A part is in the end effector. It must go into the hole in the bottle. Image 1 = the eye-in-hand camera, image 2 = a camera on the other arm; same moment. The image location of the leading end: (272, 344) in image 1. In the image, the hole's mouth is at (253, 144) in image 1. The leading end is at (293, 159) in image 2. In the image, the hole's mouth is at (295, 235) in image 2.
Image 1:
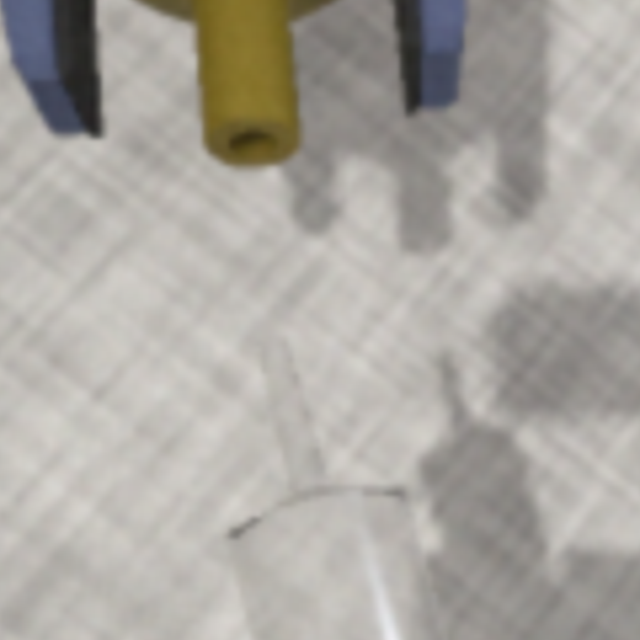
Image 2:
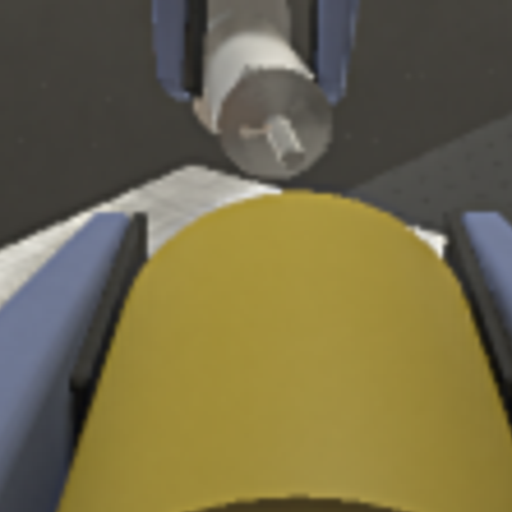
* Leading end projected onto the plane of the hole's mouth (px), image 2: (293, 227)
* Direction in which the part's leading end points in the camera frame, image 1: [-0.26, -0.96, 0.10]
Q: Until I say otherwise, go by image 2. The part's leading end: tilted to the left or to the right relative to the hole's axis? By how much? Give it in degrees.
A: Right, 9.2°
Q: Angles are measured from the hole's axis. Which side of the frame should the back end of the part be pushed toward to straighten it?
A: Right
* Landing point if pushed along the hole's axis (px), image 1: (254, 139)
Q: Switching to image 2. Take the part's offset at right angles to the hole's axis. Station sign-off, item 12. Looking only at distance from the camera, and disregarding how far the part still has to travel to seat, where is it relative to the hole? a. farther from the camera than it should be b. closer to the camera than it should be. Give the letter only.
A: b
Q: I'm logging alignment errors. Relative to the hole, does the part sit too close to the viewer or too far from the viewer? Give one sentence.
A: It sits too close to the viewer.
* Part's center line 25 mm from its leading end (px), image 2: (272, 117)
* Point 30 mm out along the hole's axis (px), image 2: (295, 156)
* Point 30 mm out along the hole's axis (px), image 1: (273, 384)
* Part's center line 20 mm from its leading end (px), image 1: (315, 510)
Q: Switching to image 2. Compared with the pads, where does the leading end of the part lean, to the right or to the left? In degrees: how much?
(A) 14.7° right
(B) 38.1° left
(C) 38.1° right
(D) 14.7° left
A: A
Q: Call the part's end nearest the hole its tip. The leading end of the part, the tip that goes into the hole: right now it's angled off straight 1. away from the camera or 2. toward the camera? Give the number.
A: 2
